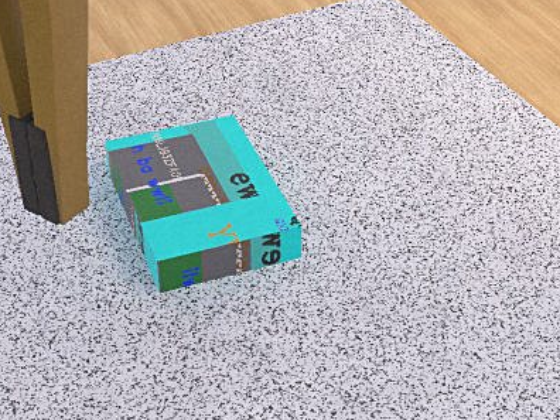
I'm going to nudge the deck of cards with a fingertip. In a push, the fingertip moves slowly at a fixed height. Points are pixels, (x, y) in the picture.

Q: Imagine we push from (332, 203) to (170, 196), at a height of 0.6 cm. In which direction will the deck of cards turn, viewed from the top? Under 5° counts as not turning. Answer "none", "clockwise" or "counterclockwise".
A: none
